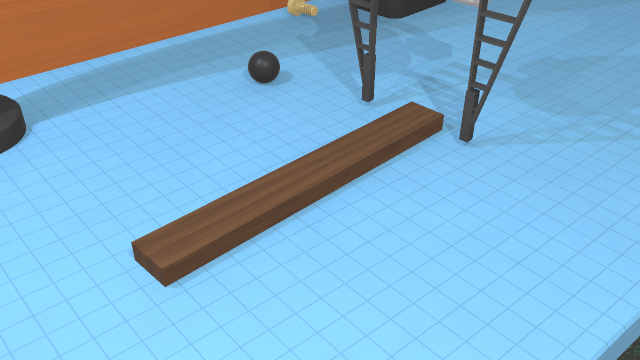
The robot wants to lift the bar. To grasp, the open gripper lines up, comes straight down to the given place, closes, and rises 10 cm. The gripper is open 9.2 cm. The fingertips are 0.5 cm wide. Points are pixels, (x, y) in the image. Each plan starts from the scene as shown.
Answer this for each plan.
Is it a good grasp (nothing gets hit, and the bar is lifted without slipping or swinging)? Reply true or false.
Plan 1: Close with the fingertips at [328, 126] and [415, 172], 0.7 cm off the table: true
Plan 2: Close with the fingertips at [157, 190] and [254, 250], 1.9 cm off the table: false
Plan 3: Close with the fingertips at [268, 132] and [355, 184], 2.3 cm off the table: false
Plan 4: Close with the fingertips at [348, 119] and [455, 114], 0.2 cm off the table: false
